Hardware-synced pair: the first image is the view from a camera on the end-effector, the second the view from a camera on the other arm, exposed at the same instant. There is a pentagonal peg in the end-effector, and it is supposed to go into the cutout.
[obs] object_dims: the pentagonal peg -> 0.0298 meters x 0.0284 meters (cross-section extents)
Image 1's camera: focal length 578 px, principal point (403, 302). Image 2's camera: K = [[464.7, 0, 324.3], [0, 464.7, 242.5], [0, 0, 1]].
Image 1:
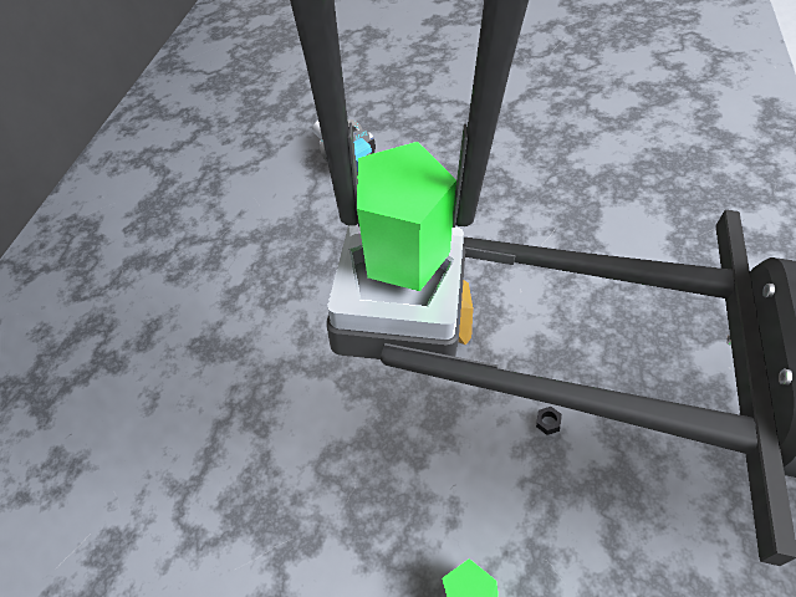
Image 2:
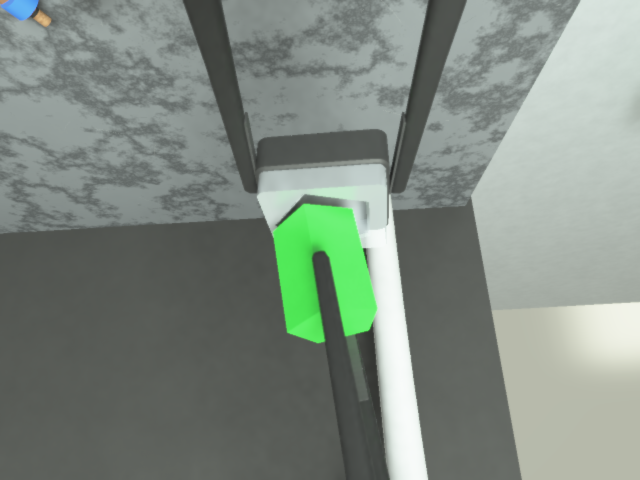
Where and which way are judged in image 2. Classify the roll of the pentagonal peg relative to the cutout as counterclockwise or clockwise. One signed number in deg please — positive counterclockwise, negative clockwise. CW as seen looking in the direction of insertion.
-10
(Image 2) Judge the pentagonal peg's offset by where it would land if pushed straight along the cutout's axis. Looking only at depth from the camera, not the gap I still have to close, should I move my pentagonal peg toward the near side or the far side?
Toward the far side.
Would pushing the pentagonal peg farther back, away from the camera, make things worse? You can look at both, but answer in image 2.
No
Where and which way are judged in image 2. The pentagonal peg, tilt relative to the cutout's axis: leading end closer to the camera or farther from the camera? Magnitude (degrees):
1 degree farther
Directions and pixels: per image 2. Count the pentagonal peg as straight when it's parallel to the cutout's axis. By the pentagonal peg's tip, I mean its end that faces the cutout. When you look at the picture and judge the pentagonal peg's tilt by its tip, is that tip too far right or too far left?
The tip is too far left.
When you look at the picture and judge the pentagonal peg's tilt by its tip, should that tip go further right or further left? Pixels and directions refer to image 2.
The tip should go further right.
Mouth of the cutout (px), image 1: (399, 267)
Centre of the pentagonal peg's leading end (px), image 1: (404, 253)
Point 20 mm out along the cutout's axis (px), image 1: (399, 225)
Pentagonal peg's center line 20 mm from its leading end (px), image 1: (403, 219)
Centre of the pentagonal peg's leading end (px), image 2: (315, 226)
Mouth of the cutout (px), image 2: (326, 222)
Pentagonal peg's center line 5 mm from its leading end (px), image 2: (317, 238)
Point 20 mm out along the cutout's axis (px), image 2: (327, 270)
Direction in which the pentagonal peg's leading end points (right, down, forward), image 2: [-0.18, -0.85, 0.50]
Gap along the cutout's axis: 2.6 mm
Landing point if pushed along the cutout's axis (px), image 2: (315, 220)
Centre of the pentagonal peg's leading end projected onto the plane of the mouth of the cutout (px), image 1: (404, 258)
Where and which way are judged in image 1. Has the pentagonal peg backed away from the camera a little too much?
Yes
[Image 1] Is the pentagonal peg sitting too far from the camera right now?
Yes
